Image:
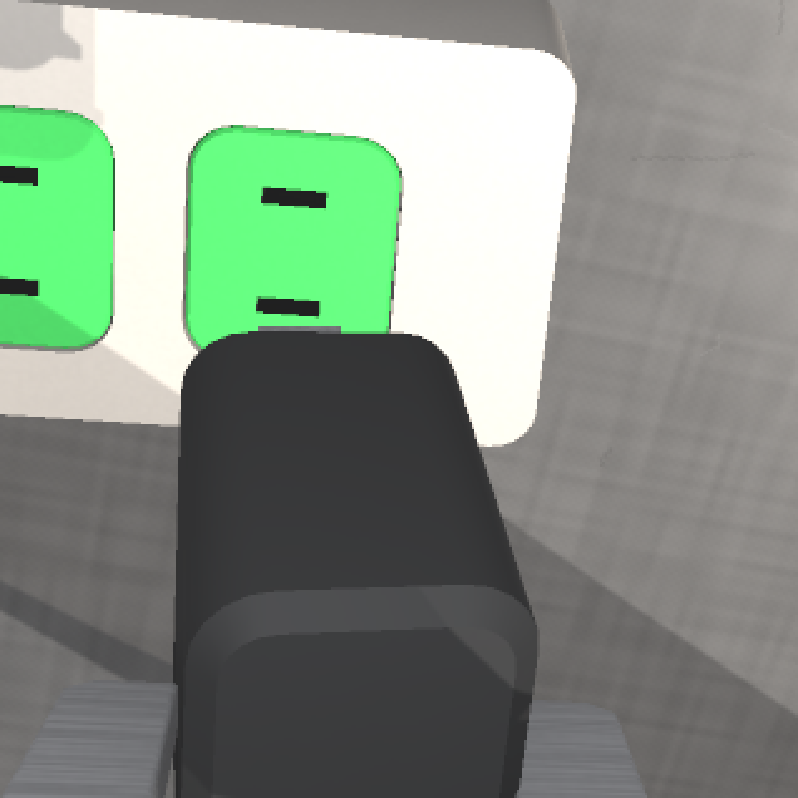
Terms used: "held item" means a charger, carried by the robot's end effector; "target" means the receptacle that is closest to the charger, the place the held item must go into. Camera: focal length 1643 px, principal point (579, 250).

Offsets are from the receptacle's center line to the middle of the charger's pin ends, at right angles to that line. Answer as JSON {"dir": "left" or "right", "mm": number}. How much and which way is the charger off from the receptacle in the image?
{"dir": "right", "mm": 2.7}

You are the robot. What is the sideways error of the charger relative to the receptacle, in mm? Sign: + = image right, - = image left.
+2.7 mm

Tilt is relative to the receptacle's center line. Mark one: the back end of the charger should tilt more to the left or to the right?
left

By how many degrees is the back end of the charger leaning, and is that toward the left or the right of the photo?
8°, toward the right.

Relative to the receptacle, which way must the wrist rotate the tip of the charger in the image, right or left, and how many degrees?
Right, 8 degrees

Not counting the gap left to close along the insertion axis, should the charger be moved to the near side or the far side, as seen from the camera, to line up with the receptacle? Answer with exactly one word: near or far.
far
